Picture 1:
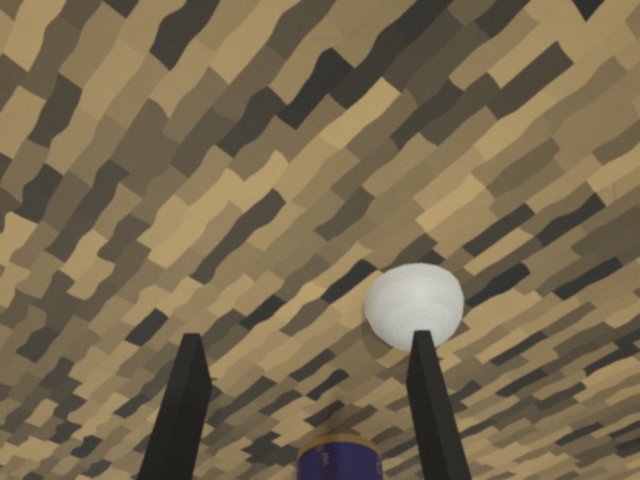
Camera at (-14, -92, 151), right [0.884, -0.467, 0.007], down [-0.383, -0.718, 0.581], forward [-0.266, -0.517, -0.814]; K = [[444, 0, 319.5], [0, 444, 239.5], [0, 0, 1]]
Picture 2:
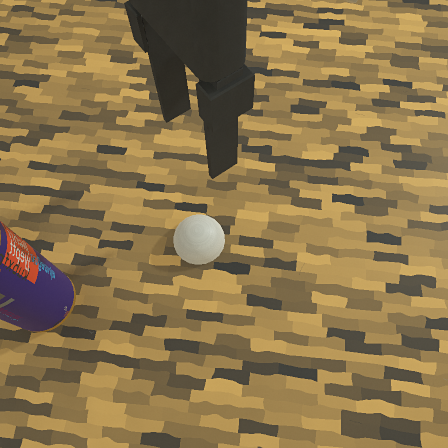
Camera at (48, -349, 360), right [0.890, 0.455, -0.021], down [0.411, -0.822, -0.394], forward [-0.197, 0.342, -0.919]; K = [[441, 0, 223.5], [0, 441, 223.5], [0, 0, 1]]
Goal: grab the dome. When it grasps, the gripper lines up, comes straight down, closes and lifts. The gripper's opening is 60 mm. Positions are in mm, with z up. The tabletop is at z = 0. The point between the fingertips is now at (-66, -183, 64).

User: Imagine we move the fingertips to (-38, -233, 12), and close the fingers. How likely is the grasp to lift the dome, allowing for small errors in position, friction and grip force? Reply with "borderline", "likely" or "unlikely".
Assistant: borderline

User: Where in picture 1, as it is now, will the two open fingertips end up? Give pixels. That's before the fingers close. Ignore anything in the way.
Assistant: (351, 311) and (490, 309)

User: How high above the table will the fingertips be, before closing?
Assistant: 12 mm

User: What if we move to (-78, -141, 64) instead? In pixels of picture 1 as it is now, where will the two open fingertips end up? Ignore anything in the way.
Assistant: (69, 279) and (304, 276)

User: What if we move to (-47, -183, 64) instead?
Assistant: (261, 338) and (472, 336)

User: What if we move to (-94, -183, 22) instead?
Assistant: (168, 297) and (322, 295)

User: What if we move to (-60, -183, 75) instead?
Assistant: (214, 387) and (434, 384)

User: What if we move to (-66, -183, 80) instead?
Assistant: (194, 408) and (419, 405)

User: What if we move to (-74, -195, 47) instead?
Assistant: (217, 349) and (390, 347)

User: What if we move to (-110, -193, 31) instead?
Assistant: (146, 341) and (299, 339)
